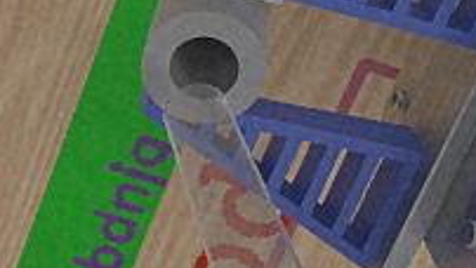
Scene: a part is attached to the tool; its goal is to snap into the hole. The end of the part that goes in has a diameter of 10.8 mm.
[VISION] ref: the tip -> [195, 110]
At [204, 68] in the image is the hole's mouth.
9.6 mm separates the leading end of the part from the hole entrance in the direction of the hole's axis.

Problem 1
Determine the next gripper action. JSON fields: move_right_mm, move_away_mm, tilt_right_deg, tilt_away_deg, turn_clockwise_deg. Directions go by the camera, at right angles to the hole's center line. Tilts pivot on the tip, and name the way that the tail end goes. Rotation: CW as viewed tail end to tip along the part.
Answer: {"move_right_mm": 0.3, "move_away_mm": -2.7, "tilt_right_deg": -15, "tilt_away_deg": 5, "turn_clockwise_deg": 0}
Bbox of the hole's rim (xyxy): [169, 36, 239, 99]
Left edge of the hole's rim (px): [169, 63]
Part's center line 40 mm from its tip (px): [251, 257]
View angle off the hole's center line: 29 deg
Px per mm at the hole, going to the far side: 5.1
